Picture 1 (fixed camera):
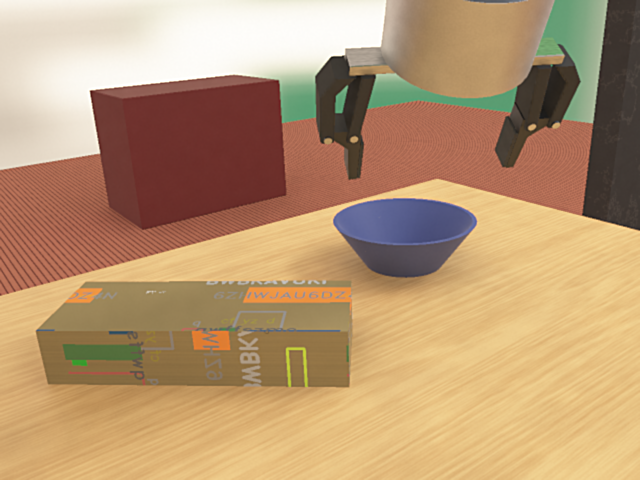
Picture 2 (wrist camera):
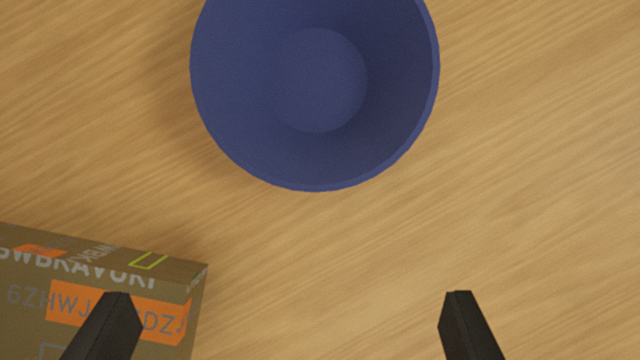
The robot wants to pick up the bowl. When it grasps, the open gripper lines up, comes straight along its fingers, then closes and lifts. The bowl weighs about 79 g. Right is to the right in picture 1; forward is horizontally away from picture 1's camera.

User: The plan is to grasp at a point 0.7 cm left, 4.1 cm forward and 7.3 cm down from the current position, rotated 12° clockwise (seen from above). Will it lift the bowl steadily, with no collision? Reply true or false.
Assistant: false
